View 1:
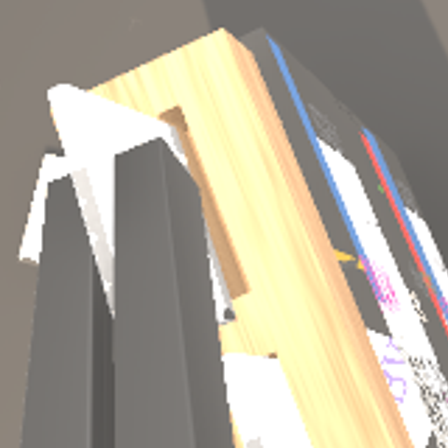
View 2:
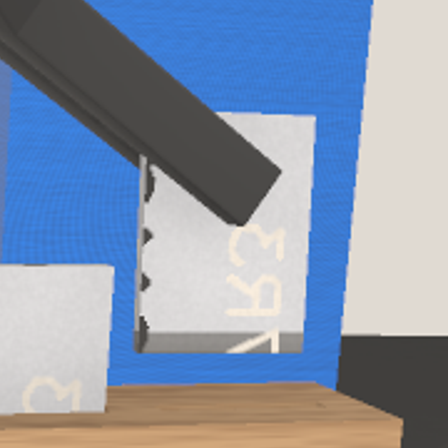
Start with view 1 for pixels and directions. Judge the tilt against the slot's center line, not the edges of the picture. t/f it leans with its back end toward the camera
false
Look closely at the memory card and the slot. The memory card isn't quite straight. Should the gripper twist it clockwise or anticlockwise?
anticlockwise
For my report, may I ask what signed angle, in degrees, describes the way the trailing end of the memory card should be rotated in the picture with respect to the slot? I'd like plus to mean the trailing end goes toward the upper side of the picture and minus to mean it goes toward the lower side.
+3°
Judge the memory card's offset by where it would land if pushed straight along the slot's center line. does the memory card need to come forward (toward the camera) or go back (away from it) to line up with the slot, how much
back, 3.0 mm
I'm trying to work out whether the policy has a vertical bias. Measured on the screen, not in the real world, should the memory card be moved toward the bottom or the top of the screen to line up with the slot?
Top
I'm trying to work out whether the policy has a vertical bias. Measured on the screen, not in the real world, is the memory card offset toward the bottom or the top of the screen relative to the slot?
Bottom
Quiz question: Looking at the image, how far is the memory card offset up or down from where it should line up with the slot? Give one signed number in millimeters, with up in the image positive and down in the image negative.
-2.9 mm
